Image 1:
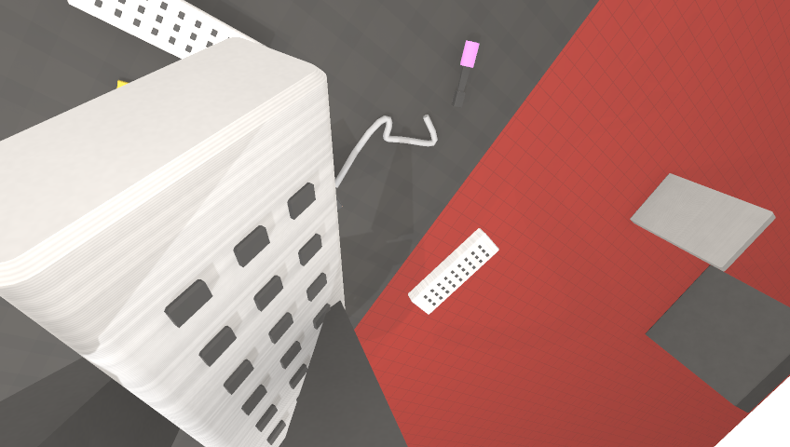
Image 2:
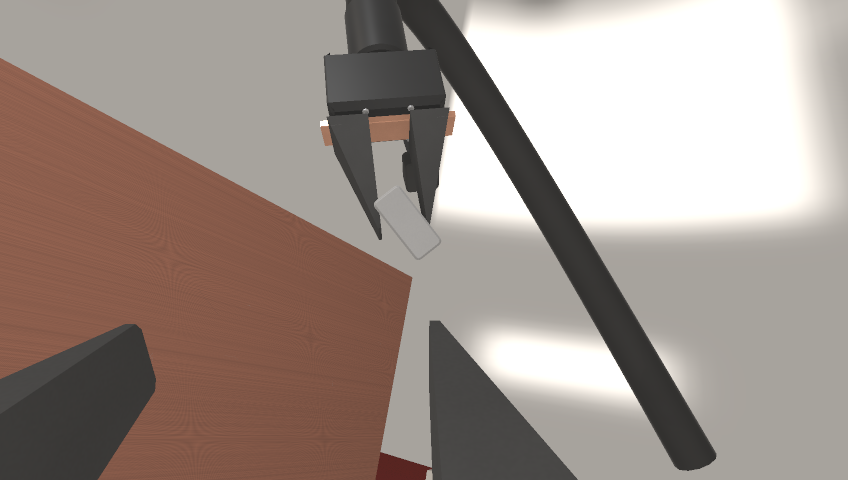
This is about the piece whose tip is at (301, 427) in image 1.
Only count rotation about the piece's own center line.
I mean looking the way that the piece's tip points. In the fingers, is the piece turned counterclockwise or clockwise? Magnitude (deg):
clockwise, 32°
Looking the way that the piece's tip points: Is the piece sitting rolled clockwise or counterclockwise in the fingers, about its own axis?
clockwise
